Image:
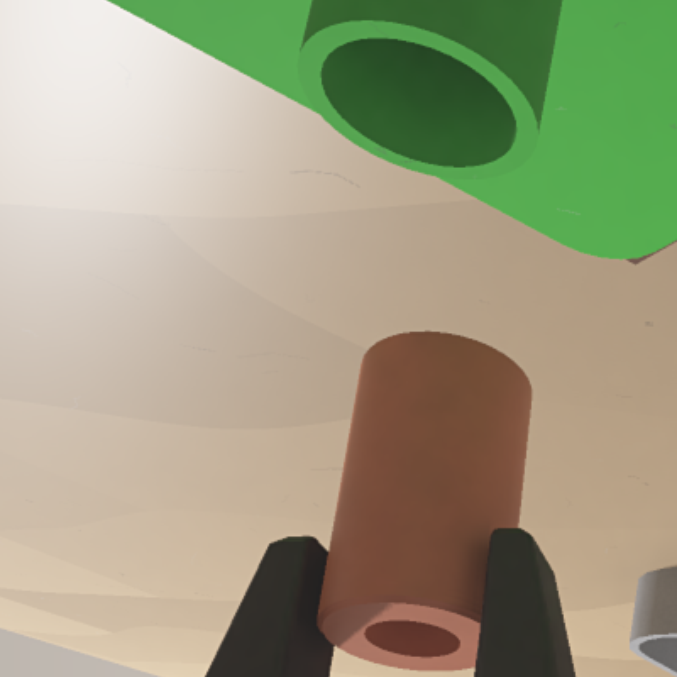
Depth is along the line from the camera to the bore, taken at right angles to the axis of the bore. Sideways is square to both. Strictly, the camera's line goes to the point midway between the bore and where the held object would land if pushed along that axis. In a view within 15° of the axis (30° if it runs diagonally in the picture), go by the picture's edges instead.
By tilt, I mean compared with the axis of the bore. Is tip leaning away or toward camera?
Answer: away
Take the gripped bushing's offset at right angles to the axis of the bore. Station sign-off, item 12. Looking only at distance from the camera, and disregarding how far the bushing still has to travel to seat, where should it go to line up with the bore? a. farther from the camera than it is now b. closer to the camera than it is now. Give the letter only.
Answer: b
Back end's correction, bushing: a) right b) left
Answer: b
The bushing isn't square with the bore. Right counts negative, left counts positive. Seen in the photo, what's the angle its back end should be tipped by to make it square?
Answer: 2°
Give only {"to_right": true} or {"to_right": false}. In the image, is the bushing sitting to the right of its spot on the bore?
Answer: {"to_right": true}
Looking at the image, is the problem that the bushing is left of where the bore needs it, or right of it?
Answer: It's right of it.
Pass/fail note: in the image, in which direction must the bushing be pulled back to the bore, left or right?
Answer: Left
